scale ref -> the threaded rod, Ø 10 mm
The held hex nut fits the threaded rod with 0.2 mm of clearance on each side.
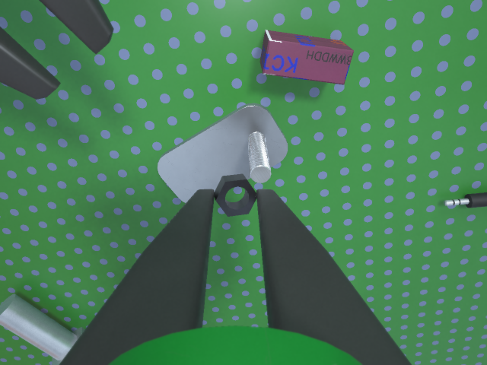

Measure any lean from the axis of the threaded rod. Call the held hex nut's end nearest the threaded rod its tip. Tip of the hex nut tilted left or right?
Left
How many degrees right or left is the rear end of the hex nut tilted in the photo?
11° right.
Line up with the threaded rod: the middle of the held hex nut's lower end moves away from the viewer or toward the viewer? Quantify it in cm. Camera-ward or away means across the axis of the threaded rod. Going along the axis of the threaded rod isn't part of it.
Toward, 0.29 cm
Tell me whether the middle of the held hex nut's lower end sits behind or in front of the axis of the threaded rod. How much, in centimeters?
Behind, 0.29 cm
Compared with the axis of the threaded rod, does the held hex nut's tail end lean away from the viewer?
No
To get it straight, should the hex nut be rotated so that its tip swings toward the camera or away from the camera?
Toward the camera
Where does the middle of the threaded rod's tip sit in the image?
[260, 174]
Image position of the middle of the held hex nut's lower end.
[233, 191]
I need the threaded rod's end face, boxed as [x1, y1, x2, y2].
[250, 165, 270, 183]
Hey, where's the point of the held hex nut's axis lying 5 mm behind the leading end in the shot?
[235, 195]
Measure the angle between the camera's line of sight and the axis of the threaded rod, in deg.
31 deg
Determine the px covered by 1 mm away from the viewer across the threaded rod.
1.9
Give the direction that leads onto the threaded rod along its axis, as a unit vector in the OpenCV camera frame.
[0.00, -0.52, 0.85]
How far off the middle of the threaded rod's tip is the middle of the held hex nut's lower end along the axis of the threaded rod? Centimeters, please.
0.86 cm
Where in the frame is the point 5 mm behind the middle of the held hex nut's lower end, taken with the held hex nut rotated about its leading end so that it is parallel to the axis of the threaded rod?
[233, 197]
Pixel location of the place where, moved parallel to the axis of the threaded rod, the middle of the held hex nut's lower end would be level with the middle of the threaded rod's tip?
[233, 181]
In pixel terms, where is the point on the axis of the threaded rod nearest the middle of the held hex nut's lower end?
[261, 184]
